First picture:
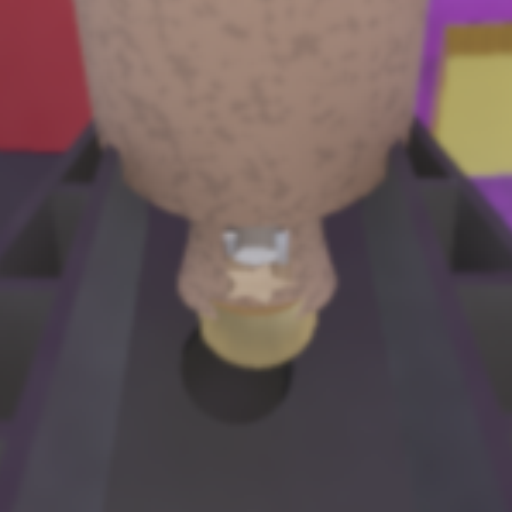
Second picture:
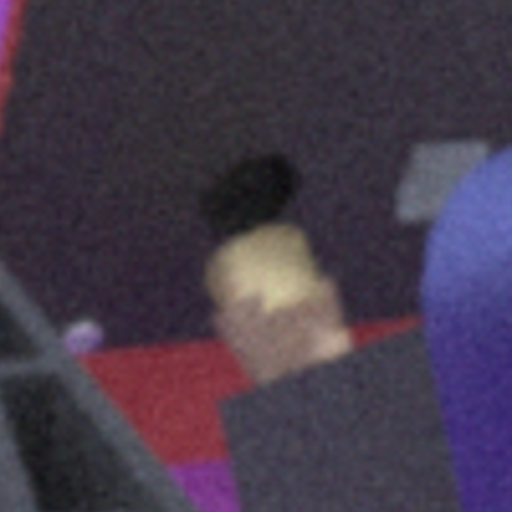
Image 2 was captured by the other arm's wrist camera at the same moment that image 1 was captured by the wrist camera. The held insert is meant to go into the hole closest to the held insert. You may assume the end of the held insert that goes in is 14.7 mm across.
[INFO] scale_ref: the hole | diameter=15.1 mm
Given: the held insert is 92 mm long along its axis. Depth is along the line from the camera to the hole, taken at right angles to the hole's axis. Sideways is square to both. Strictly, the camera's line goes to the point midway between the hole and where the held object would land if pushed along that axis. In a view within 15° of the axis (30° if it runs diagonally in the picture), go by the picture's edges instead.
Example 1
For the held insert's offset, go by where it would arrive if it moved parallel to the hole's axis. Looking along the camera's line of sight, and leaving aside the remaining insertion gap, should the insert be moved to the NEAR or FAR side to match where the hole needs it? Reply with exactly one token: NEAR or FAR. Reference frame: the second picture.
NEAR
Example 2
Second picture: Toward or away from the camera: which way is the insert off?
Away from the camera
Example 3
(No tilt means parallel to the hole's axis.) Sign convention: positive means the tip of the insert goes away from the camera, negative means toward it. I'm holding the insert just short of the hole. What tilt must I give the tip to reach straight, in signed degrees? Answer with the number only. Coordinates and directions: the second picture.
19
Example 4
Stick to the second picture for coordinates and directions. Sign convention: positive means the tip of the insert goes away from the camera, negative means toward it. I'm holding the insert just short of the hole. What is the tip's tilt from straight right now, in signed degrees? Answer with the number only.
-19
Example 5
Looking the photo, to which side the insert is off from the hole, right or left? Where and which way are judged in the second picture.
Left
